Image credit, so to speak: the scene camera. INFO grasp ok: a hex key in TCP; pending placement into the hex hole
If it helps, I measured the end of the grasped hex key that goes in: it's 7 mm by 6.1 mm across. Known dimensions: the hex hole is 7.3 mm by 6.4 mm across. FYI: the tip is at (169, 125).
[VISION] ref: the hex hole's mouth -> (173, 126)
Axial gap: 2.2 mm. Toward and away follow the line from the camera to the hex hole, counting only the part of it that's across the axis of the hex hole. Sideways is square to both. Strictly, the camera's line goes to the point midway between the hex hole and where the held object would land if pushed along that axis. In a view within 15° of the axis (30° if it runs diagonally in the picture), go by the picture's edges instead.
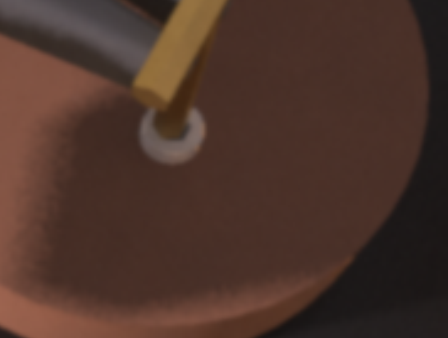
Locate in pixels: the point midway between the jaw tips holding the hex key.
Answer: (200, 50)
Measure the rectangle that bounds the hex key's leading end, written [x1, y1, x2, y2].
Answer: [154, 112, 183, 137]
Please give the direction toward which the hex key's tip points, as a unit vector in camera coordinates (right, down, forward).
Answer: [0.09, 0.23, 0.97]
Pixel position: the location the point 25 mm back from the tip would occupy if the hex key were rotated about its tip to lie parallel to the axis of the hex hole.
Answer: (192, 57)
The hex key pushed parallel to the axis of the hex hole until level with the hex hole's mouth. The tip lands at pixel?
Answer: (167, 130)
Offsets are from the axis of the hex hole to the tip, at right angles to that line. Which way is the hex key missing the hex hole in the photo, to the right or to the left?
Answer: It's missing it to the left.
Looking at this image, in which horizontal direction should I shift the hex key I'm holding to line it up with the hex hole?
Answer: To the right.
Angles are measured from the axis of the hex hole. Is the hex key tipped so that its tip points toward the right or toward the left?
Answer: Its tip points toward the right.
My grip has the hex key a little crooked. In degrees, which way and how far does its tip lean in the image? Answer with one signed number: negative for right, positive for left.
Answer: -2°
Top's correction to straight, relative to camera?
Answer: 8° away from the camera.
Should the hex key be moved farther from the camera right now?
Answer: Yes
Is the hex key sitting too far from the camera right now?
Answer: No
